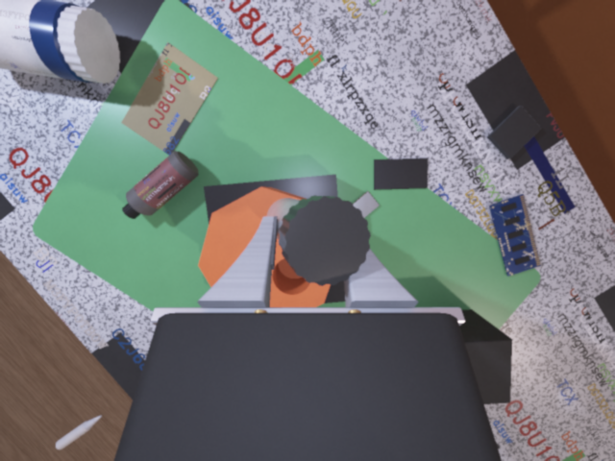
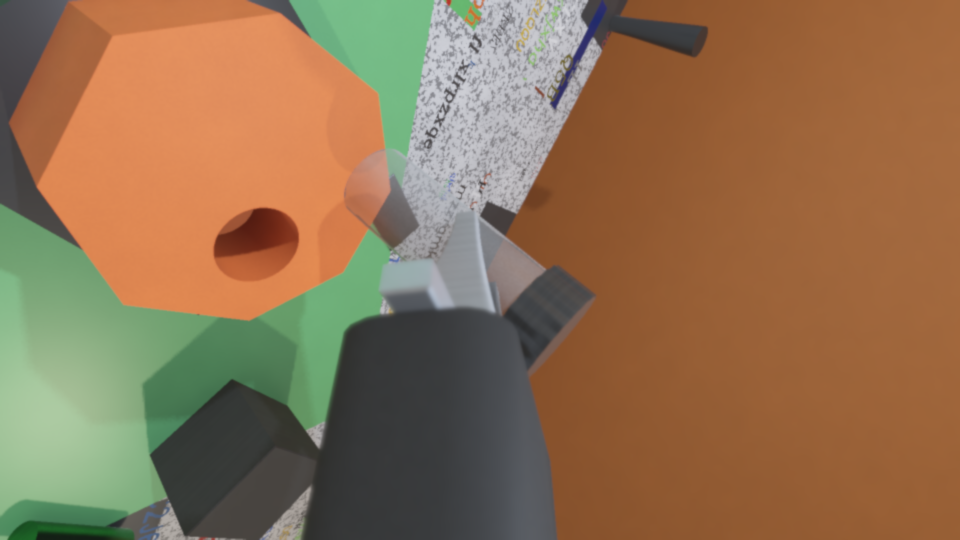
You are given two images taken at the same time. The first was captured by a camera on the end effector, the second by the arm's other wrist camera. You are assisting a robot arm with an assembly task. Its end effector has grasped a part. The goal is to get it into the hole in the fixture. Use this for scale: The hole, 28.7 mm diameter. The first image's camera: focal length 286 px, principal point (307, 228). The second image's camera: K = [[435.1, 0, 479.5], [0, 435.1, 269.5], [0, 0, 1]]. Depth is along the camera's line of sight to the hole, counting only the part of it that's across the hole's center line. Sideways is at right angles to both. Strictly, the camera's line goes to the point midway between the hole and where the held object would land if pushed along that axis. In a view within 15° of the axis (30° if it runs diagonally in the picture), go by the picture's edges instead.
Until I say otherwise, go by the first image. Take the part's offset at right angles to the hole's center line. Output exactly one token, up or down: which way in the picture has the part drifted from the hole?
up

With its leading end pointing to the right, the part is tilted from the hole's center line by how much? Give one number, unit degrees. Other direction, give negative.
-14.9

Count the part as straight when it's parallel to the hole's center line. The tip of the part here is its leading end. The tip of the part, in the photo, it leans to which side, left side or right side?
left

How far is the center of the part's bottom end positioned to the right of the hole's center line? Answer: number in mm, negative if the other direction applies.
-2.2

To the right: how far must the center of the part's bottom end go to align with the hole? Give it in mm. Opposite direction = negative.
2.2

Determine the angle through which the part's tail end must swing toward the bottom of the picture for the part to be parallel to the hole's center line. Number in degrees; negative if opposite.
-0.2

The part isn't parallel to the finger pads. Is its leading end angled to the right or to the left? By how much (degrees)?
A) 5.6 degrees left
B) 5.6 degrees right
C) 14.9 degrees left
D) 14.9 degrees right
C
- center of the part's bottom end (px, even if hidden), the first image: (287, 218)
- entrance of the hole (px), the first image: (292, 275)
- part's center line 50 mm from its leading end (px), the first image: (306, 229)
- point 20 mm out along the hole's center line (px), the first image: (290, 285)
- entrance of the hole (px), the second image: (259, 245)
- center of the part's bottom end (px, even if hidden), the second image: (374, 181)
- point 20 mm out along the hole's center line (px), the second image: (286, 273)
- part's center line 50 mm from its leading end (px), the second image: (474, 267)
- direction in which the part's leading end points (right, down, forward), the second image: [-0.72, -0.62, 0.31]
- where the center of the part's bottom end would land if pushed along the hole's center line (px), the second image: (354, 168)
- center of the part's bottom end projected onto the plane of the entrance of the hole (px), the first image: (288, 216)
